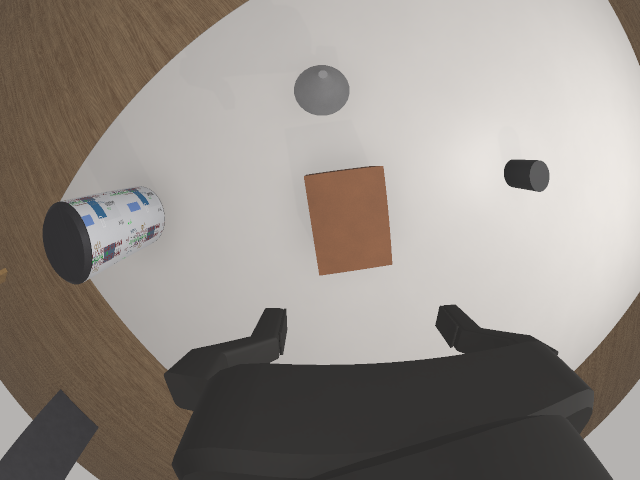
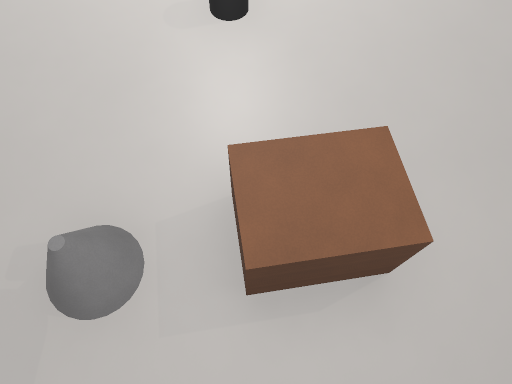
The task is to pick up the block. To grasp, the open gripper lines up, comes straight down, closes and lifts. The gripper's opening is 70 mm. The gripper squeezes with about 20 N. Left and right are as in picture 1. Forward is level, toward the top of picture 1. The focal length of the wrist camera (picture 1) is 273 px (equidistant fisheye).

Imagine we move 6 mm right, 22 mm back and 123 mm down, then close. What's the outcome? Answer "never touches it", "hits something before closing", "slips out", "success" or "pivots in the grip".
slips out

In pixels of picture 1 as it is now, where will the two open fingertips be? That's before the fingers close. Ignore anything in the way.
(308, 267) and (385, 267)

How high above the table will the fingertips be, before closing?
32 mm

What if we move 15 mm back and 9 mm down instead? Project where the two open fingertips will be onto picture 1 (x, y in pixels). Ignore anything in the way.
(290, 336) and (425, 332)

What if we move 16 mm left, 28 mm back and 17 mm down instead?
(264, 344) and (391, 344)

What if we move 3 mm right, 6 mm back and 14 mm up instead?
(293, 350) and (452, 343)

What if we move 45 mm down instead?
(294, 279) and (408, 279)

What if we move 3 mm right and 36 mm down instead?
(298, 285) and (418, 284)

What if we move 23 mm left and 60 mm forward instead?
(224, 181) and (403, 184)

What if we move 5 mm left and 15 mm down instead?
(279, 303) and (417, 301)

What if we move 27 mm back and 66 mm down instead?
(297, 302) and (395, 301)
